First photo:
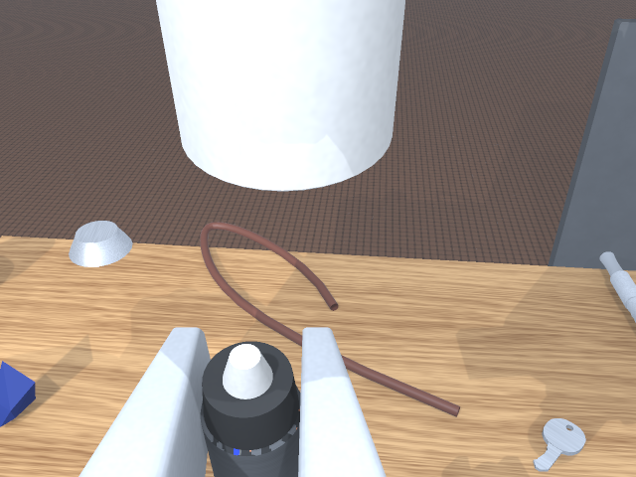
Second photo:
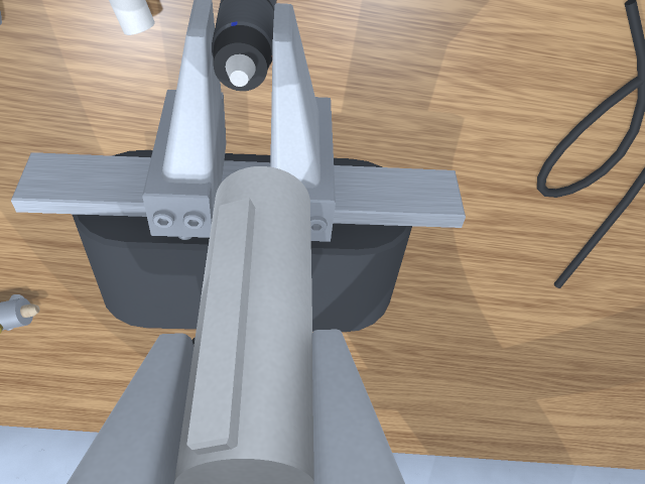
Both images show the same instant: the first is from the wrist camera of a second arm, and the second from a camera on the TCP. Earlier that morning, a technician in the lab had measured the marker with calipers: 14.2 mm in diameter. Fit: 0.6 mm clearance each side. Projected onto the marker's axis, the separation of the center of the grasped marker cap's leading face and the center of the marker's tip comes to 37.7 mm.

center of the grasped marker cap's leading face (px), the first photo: [287, 129]
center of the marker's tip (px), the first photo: [244, 356]
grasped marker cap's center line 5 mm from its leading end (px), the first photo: [285, 77]
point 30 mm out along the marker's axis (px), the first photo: [220, 175]
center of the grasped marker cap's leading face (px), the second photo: [263, 202]
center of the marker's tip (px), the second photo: [239, 78]
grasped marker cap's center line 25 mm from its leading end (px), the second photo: [256, 304]
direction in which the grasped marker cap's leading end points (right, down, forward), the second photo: [-0.03, -0.72, 0.69]
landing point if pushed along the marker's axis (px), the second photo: [269, 94]
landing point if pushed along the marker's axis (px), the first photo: [297, 380]
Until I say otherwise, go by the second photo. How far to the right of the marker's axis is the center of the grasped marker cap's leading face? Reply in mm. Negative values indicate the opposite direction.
7
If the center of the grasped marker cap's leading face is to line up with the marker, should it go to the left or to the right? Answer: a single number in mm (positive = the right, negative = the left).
-7
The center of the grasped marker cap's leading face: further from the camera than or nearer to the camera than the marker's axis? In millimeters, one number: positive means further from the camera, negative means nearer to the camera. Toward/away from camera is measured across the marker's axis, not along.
3
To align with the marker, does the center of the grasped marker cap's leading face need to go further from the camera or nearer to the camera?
nearer
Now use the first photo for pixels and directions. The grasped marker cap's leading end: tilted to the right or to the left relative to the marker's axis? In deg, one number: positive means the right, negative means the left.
0
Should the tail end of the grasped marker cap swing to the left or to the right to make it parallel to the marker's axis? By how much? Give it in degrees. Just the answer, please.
0°
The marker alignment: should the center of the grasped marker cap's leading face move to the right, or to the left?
left
